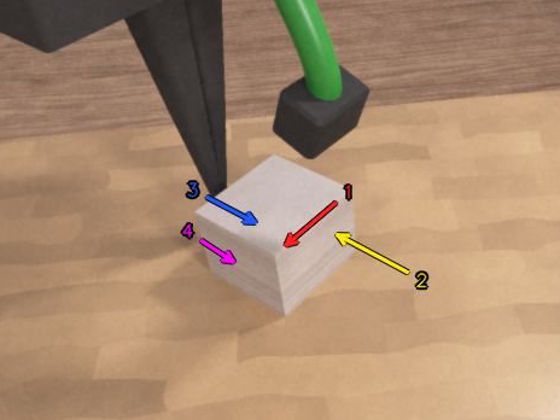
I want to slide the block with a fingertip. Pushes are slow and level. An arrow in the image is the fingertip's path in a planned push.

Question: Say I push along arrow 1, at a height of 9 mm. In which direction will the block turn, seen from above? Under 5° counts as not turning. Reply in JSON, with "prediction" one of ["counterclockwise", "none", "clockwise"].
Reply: {"prediction": "none"}
